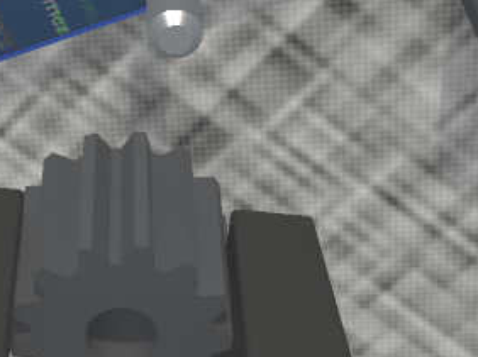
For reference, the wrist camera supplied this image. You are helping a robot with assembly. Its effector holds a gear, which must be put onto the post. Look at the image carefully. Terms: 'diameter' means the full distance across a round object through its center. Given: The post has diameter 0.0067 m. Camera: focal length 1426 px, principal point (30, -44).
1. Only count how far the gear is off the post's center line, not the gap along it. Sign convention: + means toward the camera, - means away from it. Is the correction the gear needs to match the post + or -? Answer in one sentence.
The correction is +.

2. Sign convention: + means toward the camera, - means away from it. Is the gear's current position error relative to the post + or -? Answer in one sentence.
The error is -.

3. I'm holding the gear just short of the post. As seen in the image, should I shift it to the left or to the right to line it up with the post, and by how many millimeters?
To the right, 6.3 mm
